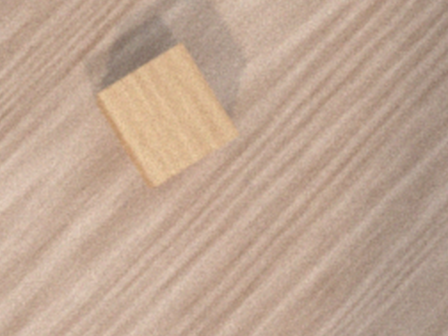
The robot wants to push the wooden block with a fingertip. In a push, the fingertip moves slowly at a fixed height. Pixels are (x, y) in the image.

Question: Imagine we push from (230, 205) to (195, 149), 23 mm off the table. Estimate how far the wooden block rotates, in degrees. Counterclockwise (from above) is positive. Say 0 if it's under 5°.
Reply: 0
